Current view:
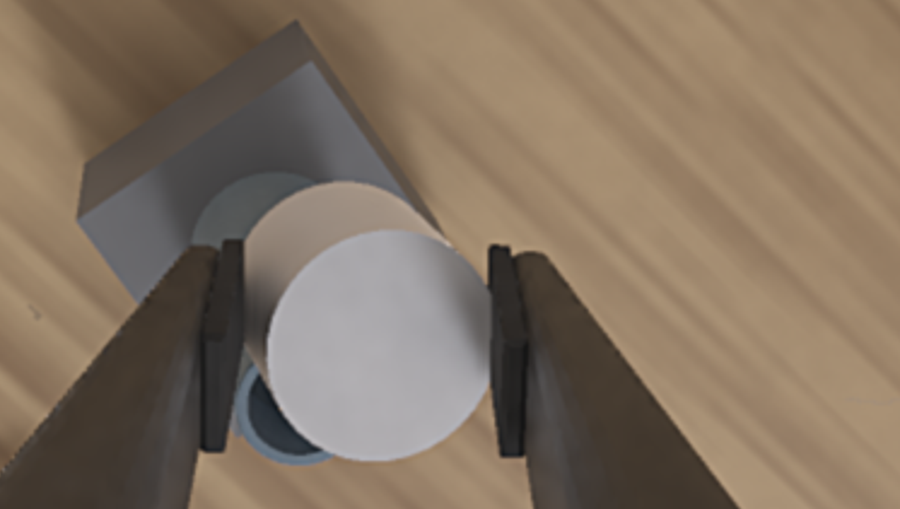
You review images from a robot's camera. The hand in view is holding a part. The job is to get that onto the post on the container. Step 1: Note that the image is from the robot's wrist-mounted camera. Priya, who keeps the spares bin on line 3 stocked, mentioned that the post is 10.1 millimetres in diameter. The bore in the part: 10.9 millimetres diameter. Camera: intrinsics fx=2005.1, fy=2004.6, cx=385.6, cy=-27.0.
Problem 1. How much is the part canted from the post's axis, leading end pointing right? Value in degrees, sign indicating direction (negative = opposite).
-8.3
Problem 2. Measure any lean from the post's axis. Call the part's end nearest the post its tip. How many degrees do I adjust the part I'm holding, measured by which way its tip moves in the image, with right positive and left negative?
8.3°
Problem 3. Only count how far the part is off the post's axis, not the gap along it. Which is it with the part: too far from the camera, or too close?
Too close to the camera, 10.6 mm.
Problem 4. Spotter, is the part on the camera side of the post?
Yes
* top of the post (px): [301, 404]
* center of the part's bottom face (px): [337, 287]
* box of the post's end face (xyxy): [234, 340, 367, 466]
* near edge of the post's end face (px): [287, 342]
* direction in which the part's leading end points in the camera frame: [-0.25, -0.13, 0.96]
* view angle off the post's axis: 22.1°
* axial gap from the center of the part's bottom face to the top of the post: 6.5 mm
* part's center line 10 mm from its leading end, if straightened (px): [350, 335]
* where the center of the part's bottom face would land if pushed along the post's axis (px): [329, 259]
